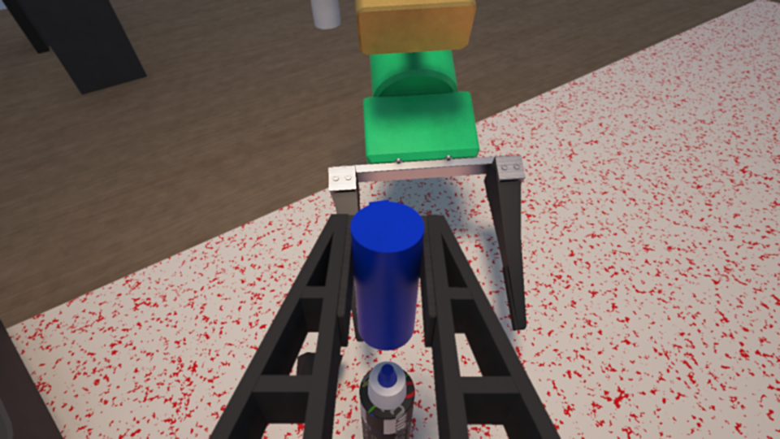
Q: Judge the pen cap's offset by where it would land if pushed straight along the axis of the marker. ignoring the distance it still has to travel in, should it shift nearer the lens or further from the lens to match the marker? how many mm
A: nearer the lens, 2.1 mm
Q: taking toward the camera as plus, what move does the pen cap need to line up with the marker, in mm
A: +2.1 mm
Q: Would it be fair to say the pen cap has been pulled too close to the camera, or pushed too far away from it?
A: pushed
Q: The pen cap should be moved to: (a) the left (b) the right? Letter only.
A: b
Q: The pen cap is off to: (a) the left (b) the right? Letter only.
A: a
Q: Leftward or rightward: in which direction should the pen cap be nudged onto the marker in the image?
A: Rightward
